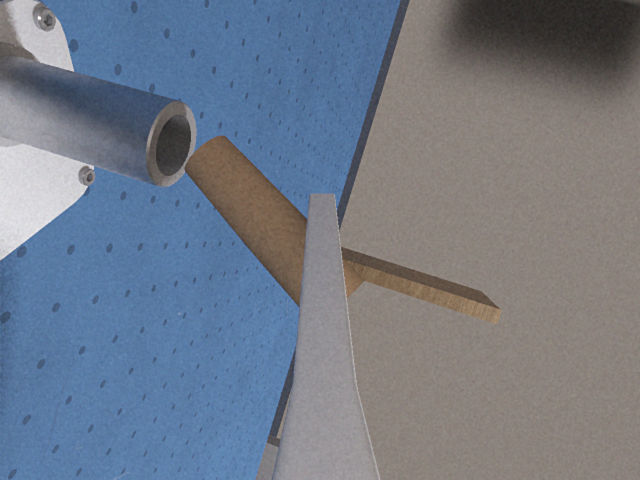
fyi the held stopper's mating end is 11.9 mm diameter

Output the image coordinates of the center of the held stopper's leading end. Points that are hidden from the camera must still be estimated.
(206, 154)

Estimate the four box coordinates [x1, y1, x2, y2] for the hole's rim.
[155, 114, 191, 175]

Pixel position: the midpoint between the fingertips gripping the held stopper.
(322, 236)

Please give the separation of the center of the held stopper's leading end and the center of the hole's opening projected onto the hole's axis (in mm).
6.9

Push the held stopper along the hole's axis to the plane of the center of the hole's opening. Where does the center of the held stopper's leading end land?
(174, 145)

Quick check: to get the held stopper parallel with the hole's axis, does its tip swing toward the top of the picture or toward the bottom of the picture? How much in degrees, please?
31 deg down

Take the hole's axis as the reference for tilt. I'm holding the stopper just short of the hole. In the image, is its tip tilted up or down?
Up
